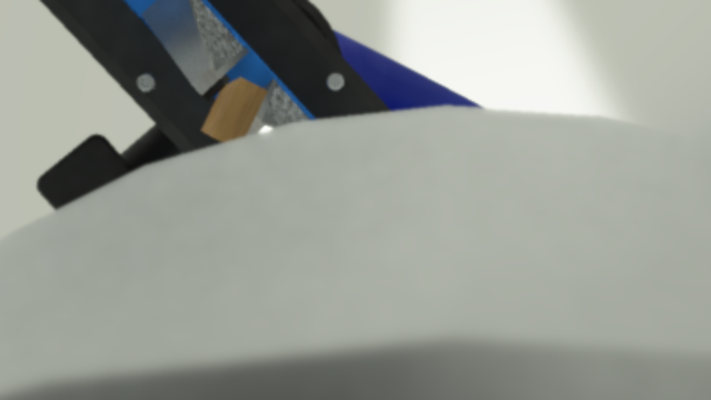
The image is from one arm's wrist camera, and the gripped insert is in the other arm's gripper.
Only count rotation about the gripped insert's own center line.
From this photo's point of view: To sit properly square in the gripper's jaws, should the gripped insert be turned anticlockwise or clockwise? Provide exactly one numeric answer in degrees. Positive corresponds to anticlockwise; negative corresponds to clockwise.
-21.8

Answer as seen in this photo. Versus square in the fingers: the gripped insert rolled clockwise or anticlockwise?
Anticlockwise

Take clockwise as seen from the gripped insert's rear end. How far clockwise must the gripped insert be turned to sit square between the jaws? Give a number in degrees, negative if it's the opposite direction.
-21.8
